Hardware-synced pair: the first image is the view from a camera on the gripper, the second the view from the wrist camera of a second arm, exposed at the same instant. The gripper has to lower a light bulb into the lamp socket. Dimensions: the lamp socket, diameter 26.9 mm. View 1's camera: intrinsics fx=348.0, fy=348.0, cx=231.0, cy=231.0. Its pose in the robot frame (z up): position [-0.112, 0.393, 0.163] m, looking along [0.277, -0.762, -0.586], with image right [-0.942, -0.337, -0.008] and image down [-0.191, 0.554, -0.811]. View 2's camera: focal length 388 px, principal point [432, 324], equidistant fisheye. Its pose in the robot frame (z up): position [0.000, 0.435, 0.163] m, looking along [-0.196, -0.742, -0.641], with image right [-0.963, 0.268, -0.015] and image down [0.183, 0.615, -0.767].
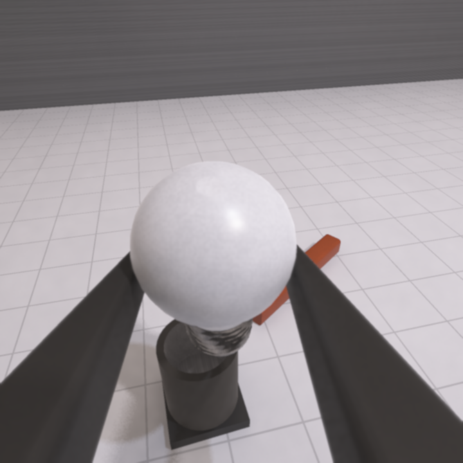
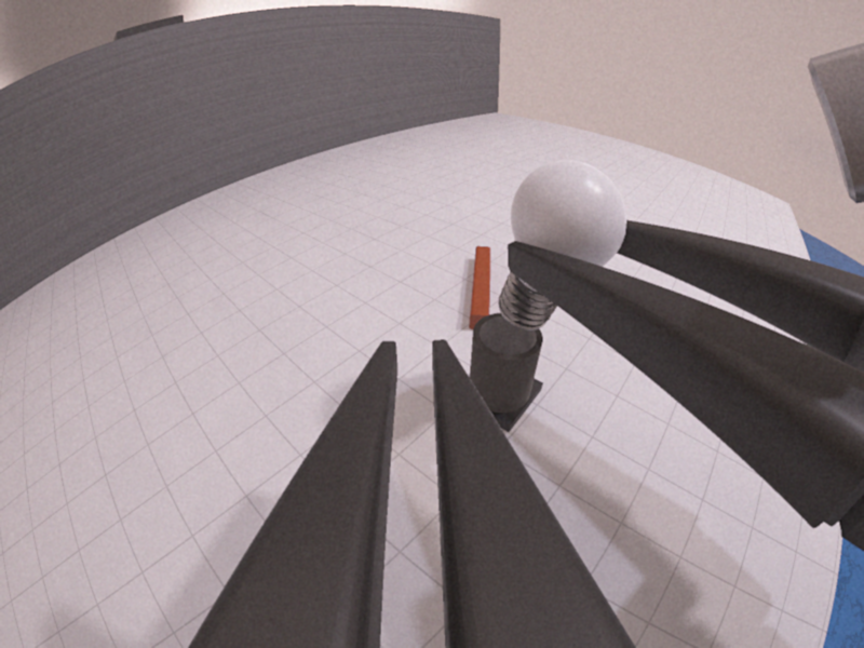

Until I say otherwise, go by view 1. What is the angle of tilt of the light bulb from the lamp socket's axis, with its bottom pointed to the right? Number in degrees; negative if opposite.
1

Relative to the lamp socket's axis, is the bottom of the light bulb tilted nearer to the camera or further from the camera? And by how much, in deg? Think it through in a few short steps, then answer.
If it were straight, the light bulb would be seen about 39° from end-on
It's seen about 23° from end-on
Its top leans 39 - 23 = 16° nearer to the camera, so its bottom points further from the camera
=> Further, 16 deg

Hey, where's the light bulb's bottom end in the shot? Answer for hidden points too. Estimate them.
[219, 325]

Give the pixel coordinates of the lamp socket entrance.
[197, 343]

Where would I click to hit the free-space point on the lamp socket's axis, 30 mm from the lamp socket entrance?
[191, 290]

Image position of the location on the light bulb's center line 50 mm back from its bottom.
[214, 252]

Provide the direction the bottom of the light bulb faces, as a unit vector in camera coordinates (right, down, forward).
[0.00, 0.62, 0.79]

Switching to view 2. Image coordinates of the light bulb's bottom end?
[523, 309]

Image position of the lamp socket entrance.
[508, 334]

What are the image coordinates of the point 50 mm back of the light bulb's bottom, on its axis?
[564, 226]

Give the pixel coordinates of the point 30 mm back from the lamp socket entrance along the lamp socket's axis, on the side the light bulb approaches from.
[515, 280]

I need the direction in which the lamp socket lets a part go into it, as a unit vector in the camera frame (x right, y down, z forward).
[0.02, 0.77, 0.64]

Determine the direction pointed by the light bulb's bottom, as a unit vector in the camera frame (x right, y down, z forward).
[-0.15, 0.60, 0.79]

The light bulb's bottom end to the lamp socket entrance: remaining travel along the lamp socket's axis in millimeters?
10.0 mm

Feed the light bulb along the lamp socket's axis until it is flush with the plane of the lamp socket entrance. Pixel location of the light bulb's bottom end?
[520, 325]

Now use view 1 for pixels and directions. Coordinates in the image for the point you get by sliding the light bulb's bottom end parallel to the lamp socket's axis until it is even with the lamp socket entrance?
[220, 341]
